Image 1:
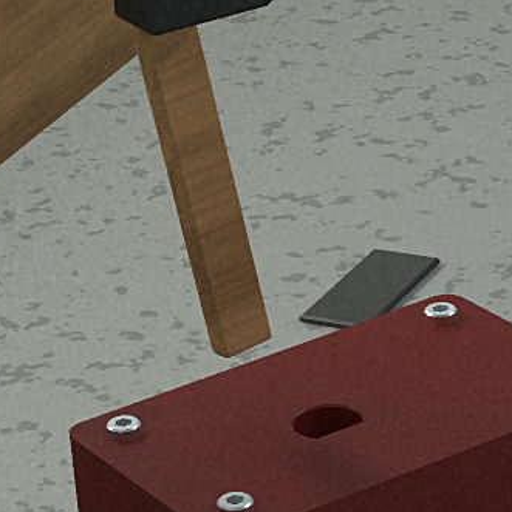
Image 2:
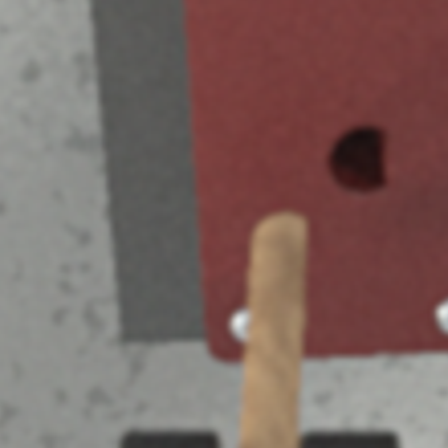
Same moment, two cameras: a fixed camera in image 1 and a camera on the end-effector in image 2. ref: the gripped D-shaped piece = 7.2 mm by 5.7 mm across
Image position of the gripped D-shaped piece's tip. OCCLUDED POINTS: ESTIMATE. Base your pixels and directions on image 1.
(242, 343)
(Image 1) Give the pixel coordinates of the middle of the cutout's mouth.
(327, 421)
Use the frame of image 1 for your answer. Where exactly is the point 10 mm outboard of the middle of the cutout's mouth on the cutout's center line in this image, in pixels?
(322, 344)
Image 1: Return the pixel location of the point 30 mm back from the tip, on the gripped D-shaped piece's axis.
(185, 112)
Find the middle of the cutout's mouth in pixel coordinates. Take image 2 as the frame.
(365, 161)
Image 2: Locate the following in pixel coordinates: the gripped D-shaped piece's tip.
(286, 240)
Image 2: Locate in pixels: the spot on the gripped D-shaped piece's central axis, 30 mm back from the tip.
(278, 414)
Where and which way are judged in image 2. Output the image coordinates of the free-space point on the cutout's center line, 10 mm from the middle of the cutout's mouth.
(372, 200)
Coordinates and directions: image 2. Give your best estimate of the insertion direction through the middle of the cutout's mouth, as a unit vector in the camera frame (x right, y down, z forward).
[0.00, -0.58, 0.82]
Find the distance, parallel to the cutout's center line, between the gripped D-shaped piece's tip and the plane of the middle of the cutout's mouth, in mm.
8.4 mm
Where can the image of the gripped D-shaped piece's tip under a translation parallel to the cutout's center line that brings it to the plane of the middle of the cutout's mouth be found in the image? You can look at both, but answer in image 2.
(283, 208)
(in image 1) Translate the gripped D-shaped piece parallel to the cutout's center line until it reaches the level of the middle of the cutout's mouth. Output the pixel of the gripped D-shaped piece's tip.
(247, 406)
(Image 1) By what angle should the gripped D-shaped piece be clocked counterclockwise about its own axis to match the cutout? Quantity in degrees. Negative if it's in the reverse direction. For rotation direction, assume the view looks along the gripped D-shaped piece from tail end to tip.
3.0
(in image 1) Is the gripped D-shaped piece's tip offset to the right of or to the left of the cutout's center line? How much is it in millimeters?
left, 9.3 mm
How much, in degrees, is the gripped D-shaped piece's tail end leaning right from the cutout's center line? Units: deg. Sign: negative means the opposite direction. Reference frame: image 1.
-8.2
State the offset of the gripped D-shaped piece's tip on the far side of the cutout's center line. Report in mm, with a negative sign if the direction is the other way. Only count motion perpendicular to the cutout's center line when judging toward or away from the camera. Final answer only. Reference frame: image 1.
5.1
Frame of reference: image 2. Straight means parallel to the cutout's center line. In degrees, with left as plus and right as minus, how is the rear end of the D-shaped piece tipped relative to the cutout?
+4.3°
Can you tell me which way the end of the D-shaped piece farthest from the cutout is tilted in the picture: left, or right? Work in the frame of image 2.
Left
